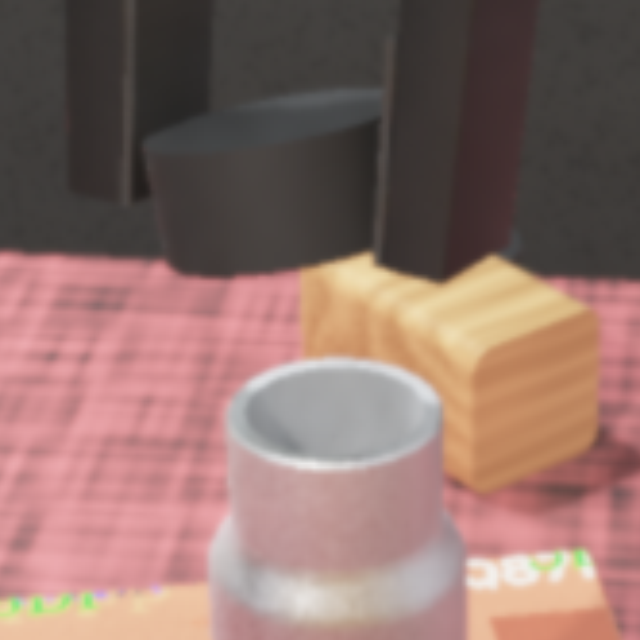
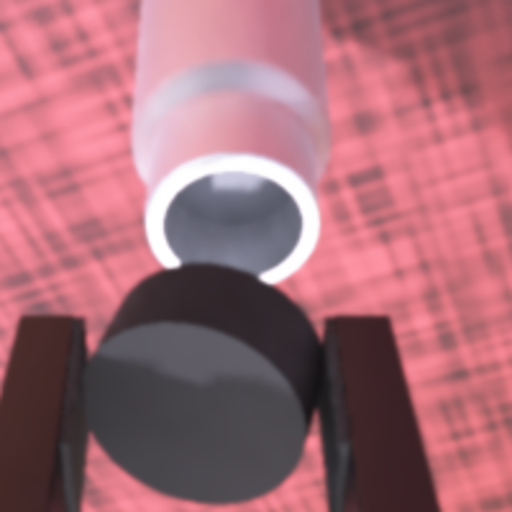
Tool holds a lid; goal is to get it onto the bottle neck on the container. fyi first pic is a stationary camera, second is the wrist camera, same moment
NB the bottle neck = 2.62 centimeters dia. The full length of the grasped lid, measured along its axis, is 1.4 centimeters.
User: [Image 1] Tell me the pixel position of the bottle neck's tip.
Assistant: (334, 409)
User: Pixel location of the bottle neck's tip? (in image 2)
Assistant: (232, 227)
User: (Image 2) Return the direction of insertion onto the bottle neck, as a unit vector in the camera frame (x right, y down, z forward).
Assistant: [0.01, -0.74, 0.67]
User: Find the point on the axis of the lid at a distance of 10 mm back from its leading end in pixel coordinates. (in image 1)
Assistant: (282, 156)
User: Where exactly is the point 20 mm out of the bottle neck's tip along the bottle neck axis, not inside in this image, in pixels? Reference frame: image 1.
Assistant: (331, 258)
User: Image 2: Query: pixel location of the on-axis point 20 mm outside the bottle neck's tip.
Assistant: (234, 319)
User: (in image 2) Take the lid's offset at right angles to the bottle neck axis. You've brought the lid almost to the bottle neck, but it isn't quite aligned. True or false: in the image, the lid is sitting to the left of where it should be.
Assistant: True
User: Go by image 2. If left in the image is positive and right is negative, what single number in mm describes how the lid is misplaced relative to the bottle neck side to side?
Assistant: +2.2 mm
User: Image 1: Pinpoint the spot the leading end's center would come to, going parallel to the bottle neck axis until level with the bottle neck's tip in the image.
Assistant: (303, 418)
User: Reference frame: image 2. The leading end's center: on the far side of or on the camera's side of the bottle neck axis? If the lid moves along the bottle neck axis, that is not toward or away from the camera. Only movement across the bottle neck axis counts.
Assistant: far side
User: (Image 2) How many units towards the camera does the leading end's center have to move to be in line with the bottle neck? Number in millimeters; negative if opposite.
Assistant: 3.7
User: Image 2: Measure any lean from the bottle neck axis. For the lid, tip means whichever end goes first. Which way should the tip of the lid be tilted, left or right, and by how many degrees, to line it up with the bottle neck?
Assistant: Left, 14 degrees
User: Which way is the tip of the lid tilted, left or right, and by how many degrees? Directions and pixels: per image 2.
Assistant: Right, 14 degrees
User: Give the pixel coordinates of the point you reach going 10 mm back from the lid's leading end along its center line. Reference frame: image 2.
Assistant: (199, 399)
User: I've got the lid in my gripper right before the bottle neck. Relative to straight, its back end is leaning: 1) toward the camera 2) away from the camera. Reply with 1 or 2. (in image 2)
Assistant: 1
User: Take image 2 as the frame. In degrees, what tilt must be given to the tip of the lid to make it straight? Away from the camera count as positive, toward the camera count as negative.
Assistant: -8°
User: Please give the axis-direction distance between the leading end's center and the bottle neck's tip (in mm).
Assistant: 23.2
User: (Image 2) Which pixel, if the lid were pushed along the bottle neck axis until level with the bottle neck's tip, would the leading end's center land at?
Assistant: (218, 246)
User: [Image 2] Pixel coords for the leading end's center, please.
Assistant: (218, 355)
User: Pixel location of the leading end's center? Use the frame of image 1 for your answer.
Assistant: (297, 241)
